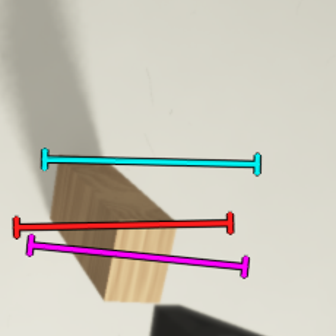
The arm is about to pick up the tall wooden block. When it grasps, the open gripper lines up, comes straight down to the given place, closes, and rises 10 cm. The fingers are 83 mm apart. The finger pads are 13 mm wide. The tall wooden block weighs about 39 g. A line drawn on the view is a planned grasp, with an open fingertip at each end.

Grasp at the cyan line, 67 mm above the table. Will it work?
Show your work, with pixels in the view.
Open fingertips: (44, 159) and (257, 164)
Way in: clear.
Between the pads: nothing. They close 8 mm to the side of it.
Answer: No.
